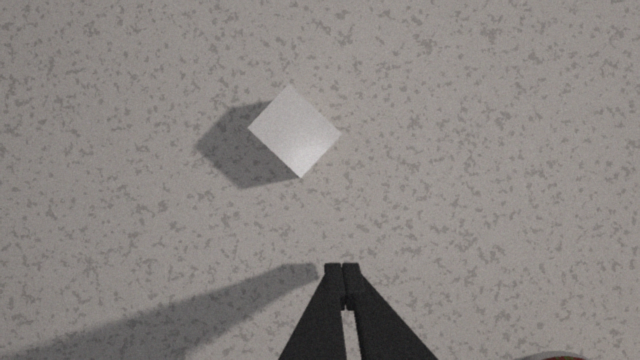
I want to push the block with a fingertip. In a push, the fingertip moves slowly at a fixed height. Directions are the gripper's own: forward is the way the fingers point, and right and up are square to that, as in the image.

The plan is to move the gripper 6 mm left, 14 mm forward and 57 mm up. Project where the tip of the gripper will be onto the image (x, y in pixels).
[325, 130]

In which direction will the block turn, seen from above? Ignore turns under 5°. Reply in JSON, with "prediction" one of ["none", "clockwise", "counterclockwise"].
{"prediction": "counterclockwise"}
